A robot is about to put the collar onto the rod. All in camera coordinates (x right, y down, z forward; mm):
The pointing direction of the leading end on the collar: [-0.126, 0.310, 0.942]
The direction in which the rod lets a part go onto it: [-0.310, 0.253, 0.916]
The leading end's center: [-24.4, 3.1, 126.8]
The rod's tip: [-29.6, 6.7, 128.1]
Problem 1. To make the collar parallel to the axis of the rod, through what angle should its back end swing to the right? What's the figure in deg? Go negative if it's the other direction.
10.8

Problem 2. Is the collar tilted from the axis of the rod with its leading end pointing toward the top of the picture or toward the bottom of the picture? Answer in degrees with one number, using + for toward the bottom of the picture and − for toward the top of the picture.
2.8

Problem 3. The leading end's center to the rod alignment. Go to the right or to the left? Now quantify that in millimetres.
4.3 mm left

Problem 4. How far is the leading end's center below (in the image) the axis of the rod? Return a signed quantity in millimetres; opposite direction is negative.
-3.1
